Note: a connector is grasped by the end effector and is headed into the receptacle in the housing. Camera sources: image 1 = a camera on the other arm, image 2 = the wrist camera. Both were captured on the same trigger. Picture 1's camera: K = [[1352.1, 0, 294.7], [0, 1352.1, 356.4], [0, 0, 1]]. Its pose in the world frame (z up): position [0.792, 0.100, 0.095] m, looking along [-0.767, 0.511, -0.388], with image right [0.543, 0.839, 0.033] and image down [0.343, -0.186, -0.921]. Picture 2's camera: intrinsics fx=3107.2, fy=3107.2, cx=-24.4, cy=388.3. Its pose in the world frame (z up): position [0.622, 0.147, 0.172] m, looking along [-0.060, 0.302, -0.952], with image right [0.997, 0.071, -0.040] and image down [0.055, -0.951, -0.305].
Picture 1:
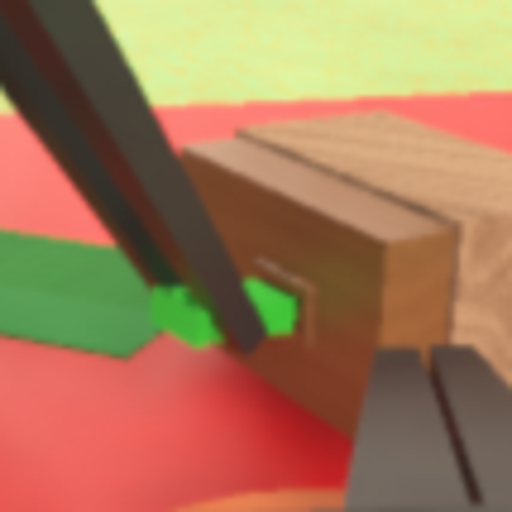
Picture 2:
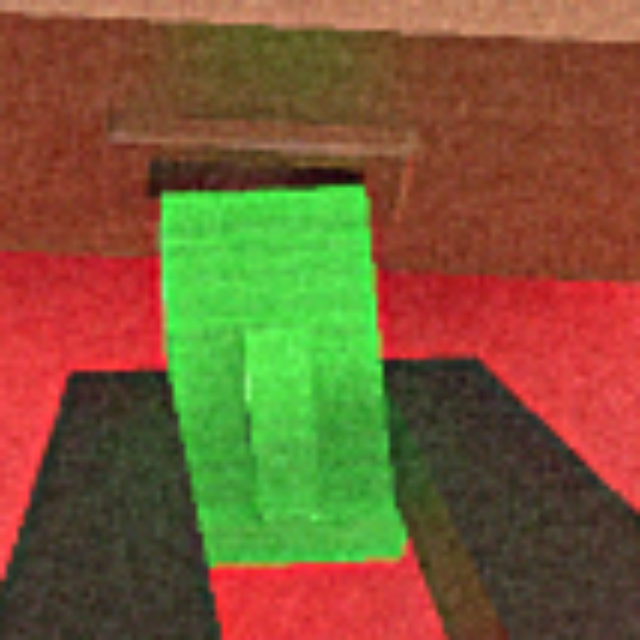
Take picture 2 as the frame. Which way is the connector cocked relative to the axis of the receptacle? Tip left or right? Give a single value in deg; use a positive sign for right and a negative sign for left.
-6
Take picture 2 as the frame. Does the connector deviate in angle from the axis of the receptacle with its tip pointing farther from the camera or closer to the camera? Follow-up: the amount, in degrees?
6 degrees farther
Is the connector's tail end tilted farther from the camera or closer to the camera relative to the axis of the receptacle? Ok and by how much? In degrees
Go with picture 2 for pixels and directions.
6 degrees closer
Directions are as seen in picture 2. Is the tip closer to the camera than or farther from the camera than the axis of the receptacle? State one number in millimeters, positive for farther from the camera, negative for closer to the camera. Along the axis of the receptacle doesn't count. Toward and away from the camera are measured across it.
-0.1
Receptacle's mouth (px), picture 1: [280, 303]
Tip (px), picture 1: [273, 305]
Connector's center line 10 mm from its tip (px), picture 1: [221, 311]
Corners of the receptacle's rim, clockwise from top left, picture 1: [261, 275], [300, 297], [299, 332], [260, 309]
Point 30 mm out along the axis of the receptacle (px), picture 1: [104, 338]
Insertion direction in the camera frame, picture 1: [0.84, -0.19, 0.51]
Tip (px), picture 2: [260, 209]
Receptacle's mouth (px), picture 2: [254, 184]
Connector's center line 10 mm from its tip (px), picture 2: [273, 384]
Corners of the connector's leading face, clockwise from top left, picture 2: [160, 191], [365, 182], [357, 226], [159, 235]
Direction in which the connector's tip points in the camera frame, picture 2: [-0.03, -0.91, 0.41]
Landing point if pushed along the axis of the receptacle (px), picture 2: [261, 184]
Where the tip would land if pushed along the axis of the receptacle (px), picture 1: [281, 303]
